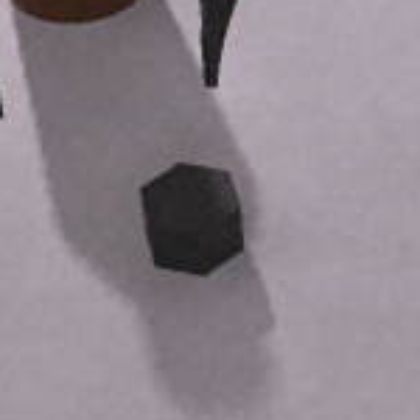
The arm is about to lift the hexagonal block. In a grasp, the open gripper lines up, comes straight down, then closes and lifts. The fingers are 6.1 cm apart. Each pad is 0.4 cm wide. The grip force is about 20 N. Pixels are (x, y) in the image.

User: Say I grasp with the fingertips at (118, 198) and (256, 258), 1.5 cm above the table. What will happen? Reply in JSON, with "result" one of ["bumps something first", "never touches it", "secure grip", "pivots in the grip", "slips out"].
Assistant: {"result": "secure grip"}
